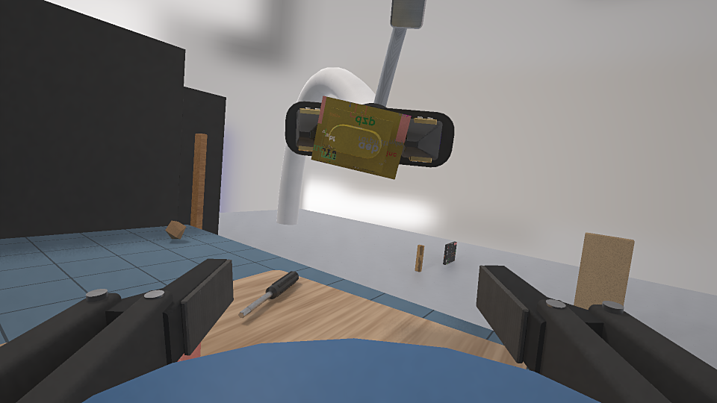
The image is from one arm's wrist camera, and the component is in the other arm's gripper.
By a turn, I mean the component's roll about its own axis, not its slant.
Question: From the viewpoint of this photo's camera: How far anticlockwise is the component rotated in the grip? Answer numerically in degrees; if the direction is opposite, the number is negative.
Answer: -8
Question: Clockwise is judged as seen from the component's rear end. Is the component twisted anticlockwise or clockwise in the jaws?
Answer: Anticlockwise
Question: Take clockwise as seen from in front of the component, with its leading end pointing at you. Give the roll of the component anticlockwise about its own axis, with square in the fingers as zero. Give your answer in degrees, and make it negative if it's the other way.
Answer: -8
